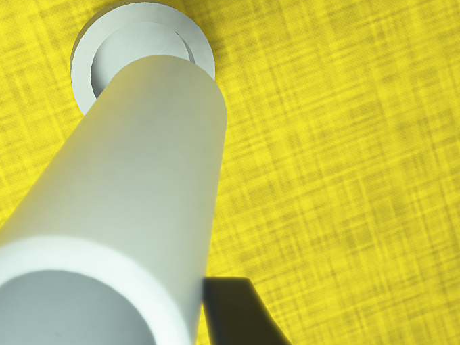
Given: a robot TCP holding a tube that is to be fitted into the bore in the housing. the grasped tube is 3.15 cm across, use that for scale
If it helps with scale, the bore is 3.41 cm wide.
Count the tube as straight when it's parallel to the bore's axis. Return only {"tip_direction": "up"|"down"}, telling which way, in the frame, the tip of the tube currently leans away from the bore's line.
{"tip_direction": "up"}
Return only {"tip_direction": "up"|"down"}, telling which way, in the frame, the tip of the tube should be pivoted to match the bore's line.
{"tip_direction": "down"}
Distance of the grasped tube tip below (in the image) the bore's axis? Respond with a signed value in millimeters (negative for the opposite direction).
-0.5
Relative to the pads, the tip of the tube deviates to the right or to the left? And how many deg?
11° right
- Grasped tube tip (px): (162, 116)
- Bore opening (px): (143, 74)
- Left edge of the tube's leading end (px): (100, 112)
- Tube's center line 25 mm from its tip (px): (148, 152)
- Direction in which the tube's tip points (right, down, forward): [0.19, -0.27, 0.95]
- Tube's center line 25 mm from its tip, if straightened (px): (180, 145)
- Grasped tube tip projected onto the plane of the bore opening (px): (135, 73)
